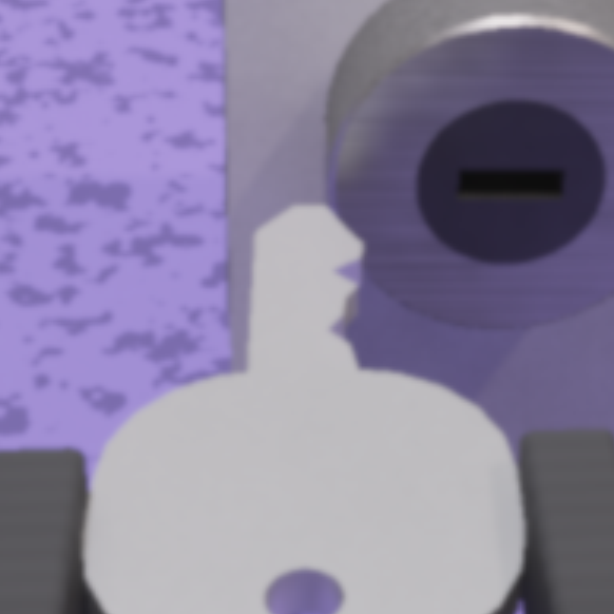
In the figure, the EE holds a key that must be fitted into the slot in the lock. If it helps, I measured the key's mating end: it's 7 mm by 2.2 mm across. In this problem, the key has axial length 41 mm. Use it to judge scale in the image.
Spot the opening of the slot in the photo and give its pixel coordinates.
[510, 184]
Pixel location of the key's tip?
[310, 219]
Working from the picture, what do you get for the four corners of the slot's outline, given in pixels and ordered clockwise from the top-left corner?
[459, 168], [565, 169], [562, 199], [457, 199]
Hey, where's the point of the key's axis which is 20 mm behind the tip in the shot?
[307, 410]
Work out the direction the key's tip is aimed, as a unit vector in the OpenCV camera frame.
[-0.04, -0.55, 0.83]
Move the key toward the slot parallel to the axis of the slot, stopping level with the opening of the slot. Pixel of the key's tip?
[309, 205]
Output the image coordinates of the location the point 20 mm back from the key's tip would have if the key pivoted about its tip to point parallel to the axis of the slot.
[315, 402]
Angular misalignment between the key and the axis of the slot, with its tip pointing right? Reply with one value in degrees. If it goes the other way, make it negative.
1.5
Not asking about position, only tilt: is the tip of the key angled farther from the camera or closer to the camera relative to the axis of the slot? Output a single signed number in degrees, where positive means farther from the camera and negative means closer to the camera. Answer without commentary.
-1.4
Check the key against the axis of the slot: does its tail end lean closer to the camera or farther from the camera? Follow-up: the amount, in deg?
1.4 deg farther
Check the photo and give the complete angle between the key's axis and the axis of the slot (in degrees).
2.0
